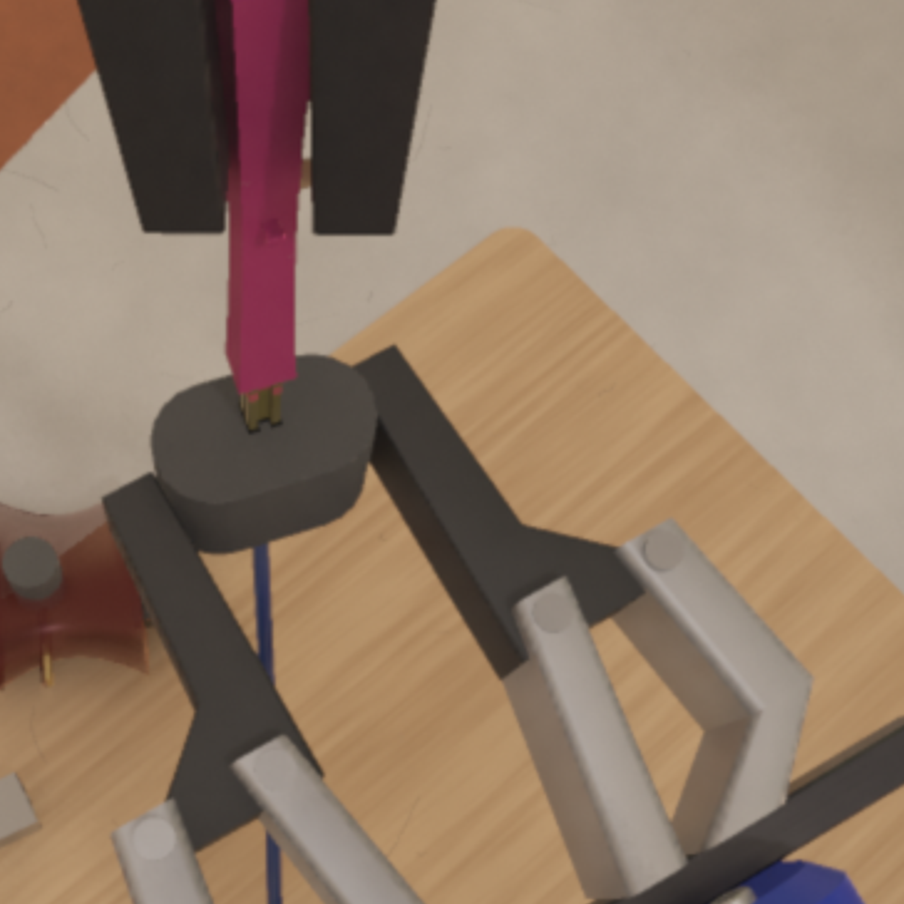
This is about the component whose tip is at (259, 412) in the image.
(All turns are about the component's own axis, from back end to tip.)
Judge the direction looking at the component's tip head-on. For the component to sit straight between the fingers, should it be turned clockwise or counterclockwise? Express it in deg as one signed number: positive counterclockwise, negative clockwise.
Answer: 20
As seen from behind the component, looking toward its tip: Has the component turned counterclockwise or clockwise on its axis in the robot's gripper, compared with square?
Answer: counterclockwise
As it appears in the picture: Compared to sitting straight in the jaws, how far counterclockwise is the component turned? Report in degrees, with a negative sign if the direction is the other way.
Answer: 20
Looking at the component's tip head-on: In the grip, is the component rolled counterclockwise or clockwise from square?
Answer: clockwise
